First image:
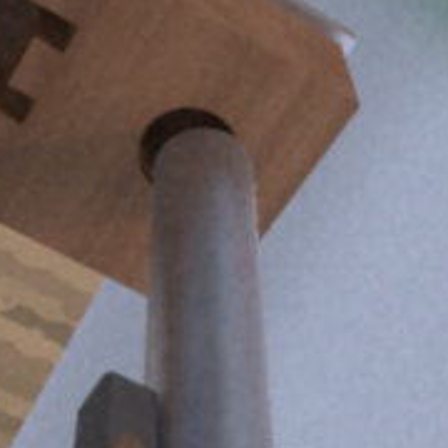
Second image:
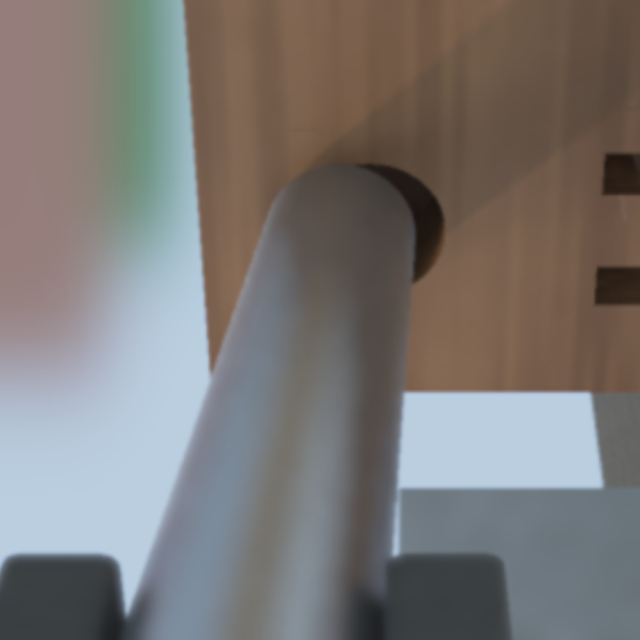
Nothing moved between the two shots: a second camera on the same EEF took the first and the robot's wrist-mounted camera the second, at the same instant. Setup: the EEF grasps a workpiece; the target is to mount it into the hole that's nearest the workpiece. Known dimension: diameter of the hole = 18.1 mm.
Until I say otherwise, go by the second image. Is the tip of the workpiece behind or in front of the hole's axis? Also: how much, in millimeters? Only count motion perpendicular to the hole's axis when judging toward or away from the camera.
1 mm in front
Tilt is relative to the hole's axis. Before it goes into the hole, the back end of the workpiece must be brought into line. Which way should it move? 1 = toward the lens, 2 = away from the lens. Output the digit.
2
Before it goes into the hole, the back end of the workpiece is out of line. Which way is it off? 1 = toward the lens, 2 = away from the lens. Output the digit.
1
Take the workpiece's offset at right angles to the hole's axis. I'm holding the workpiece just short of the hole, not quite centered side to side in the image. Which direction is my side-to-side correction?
Rightward.
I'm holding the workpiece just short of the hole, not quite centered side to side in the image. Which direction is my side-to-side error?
Leftward.
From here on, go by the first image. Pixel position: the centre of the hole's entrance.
x=188, y=154
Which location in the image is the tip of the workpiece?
x=203, y=172
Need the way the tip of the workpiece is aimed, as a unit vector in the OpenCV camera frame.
[-0.02, -0.64, 0.77]
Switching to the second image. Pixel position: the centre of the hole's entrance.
x=370, y=231
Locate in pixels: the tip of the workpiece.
x=340, y=233
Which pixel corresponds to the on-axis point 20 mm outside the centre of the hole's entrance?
x=366, y=322
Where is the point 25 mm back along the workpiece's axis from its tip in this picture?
x=319, y=337
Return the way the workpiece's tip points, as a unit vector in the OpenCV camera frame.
[0.04, -0.32, 0.95]
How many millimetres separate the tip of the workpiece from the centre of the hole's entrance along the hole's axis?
2 mm
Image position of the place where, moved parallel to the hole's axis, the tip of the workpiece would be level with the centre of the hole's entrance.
x=341, y=225
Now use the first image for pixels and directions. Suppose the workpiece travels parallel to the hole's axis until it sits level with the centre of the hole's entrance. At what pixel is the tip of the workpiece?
x=203, y=167
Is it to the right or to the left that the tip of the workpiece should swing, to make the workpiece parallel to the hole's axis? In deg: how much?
0.4° left
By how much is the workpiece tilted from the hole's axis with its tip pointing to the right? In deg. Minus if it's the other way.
0.4
